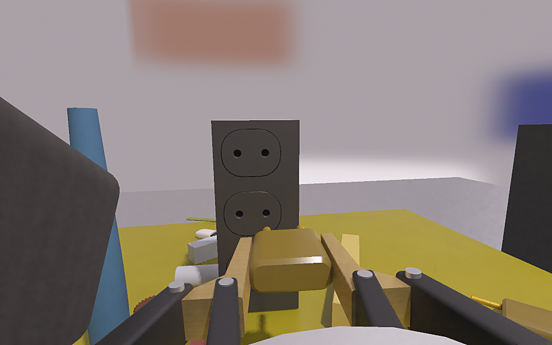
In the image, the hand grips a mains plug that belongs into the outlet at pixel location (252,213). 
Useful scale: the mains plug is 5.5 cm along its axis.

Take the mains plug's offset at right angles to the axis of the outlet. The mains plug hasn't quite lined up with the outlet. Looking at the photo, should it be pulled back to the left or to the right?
It should be pulled back to the left.

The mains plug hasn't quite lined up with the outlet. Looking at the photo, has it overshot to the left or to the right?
It has overshot to the right.

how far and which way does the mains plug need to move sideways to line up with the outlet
17 mm left

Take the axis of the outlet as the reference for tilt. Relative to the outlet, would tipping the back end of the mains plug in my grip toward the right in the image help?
Yes

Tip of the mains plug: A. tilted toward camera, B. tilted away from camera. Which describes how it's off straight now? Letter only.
B
